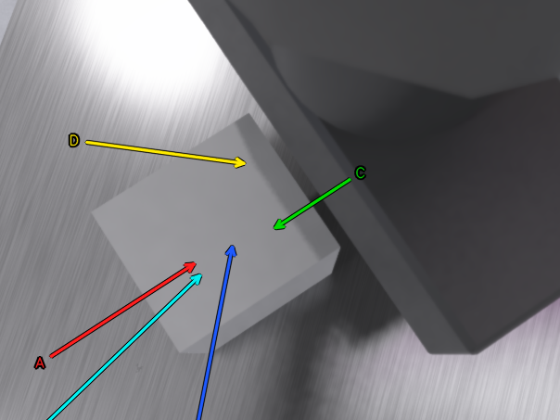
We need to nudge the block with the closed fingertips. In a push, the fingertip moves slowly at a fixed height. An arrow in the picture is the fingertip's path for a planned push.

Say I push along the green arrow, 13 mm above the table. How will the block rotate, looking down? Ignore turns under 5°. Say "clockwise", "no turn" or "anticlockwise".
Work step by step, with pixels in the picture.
The push goes from (349, 179) to (275, 227).
In the picture, it goes mostly left.
The center of mass is at (227, 247). Projected to the push's height, it's at (232, 254).
The push's line passes through the center of mass.
Pushing left, through the center of mass, slides it with almost no turn.
Answer: no turn
